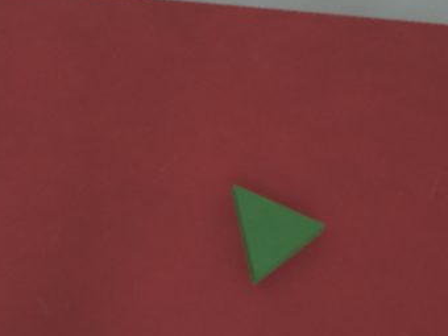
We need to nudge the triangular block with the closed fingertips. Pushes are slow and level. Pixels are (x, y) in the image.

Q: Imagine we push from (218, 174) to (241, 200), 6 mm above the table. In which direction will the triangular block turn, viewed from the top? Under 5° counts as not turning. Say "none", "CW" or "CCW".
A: none
